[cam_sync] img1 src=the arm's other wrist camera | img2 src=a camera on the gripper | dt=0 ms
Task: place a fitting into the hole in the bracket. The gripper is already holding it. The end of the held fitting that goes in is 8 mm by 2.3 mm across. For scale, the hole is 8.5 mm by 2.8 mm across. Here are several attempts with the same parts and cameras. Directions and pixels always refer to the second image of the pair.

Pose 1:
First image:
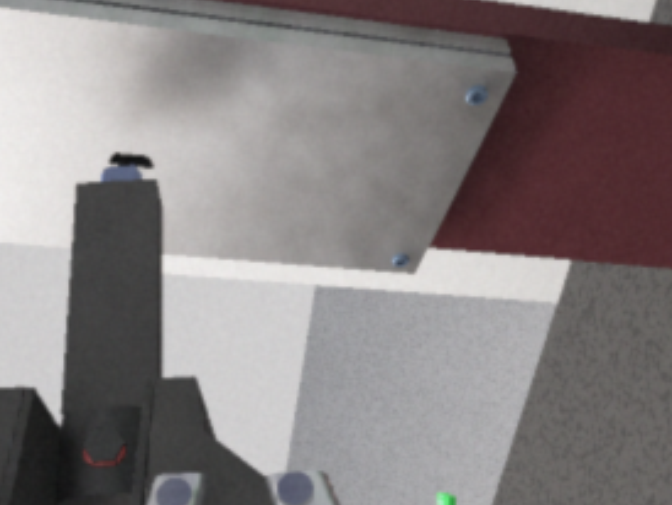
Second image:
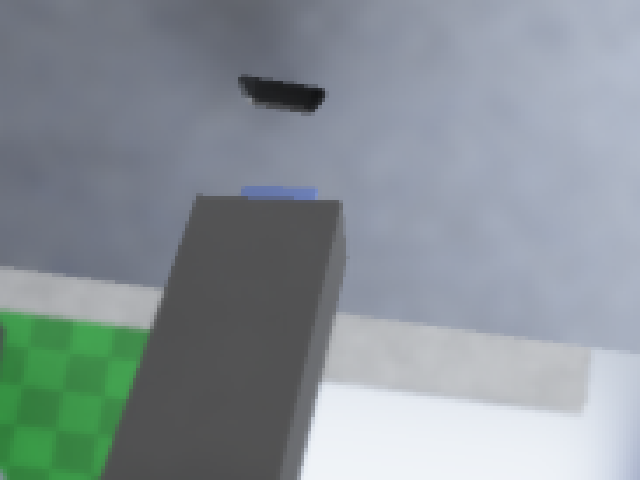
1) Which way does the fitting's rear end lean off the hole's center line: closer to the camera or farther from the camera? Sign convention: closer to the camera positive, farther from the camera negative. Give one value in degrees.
4
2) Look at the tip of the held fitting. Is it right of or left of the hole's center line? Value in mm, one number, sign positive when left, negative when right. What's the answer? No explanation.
-2
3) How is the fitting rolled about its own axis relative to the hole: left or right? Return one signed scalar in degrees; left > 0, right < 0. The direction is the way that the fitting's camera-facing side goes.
9
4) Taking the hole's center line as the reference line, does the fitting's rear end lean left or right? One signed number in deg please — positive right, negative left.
-3
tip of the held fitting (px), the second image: [281, 195]
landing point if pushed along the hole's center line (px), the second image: [291, 141]

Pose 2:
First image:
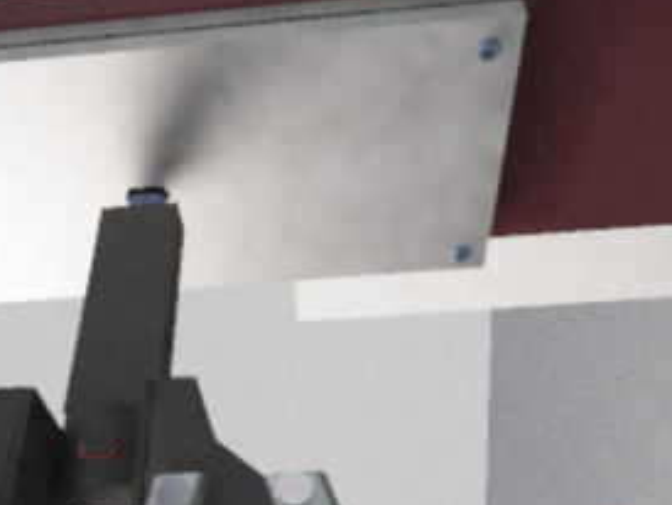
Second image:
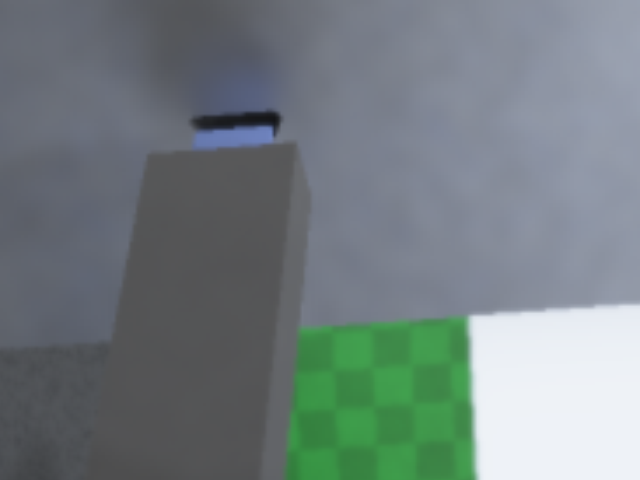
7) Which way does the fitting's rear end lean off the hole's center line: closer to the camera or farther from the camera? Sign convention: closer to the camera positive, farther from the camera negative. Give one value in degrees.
0
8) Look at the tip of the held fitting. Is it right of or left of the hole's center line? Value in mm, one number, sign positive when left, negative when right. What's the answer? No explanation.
0
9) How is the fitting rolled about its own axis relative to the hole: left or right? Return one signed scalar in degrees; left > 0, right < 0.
0
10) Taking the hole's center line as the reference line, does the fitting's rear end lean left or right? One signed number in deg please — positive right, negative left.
0
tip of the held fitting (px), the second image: [236, 137]
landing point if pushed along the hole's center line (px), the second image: [237, 127]

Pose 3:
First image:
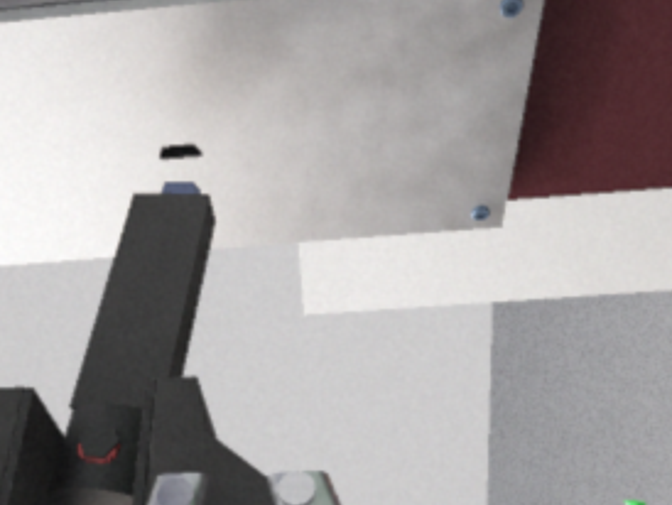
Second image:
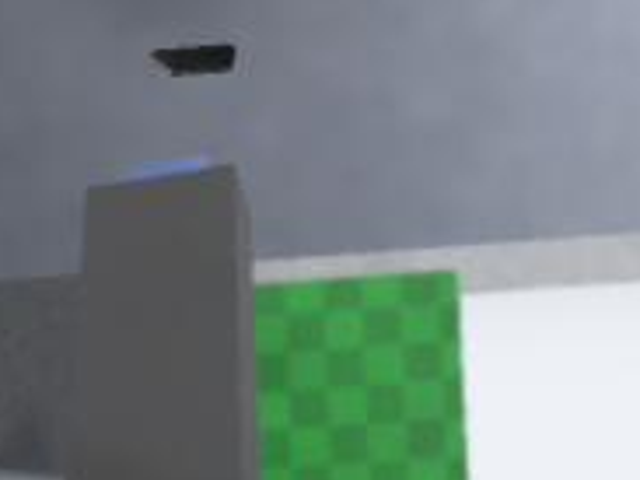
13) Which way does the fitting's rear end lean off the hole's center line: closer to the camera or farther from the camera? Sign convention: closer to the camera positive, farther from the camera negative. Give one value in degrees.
6
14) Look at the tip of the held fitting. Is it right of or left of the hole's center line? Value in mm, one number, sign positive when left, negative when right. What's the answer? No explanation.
1
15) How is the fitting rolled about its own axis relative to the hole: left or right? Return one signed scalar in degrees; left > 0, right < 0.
0
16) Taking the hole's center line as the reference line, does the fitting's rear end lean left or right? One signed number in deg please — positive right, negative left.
5
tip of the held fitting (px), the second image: [171, 168]
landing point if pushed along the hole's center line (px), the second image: [186, 81]

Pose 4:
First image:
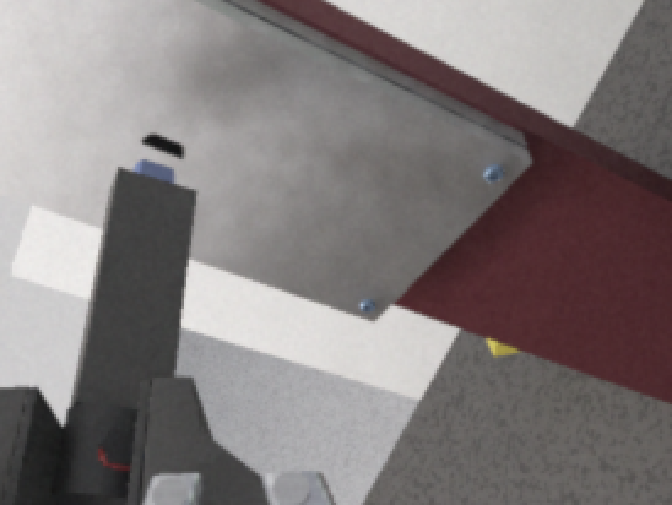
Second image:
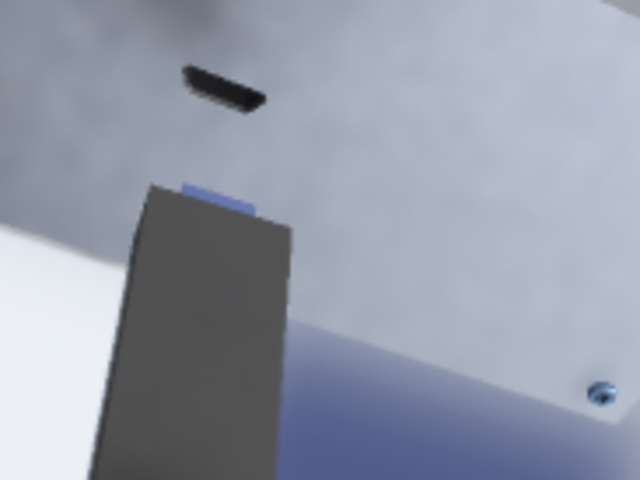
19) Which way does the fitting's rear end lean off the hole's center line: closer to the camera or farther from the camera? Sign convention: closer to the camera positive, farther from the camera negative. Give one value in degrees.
10
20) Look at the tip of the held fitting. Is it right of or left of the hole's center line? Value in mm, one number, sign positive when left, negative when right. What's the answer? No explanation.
-1
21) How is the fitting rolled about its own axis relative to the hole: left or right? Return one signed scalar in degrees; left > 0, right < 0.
4
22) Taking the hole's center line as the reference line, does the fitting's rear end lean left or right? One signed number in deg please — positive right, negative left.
1
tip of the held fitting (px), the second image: [217, 202]
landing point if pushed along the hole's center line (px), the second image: [228, 124]

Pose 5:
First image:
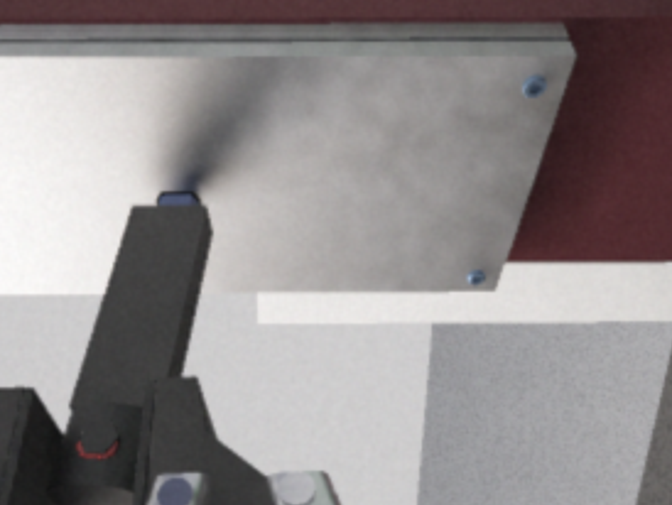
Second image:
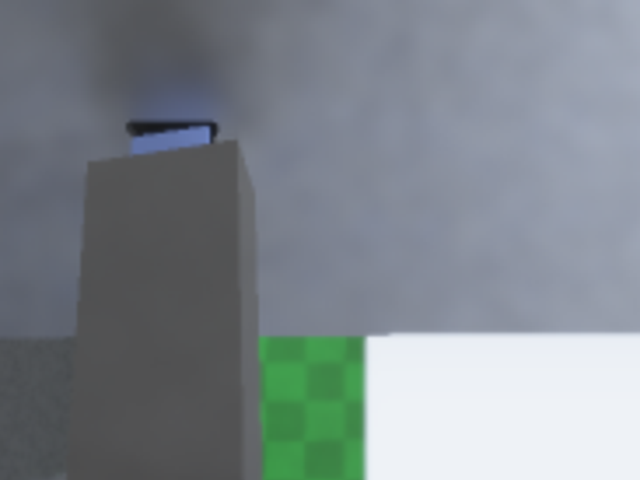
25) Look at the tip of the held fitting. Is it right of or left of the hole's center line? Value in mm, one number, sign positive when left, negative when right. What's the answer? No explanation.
0
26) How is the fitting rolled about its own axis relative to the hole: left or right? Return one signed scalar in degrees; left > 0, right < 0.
6
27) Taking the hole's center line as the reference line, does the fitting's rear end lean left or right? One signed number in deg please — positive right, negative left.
6
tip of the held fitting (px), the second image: [173, 139]
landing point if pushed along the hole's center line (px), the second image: [174, 136]

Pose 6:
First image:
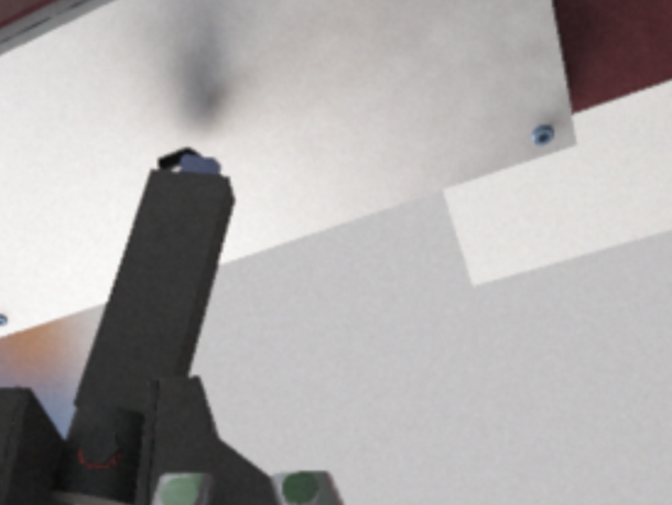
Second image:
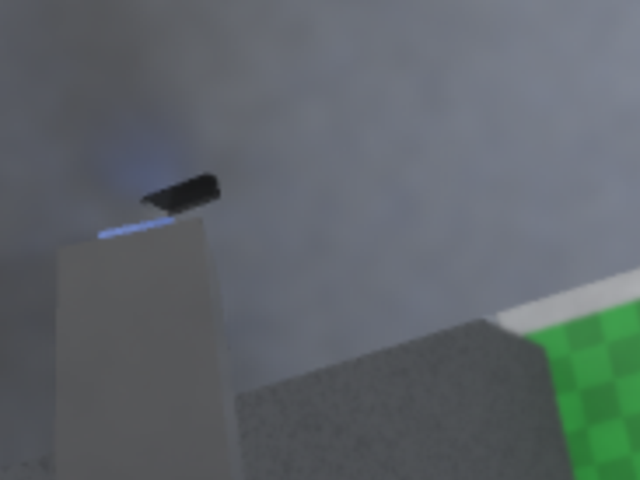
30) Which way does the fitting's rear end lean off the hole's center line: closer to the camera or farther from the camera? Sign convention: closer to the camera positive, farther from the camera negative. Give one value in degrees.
15
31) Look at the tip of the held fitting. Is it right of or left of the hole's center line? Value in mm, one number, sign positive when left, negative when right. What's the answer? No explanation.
4
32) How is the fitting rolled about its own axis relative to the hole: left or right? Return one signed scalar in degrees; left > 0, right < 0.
-19
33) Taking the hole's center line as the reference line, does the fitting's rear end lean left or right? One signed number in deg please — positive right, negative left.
7
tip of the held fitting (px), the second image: [138, 232]
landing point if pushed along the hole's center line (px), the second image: [142, 212]
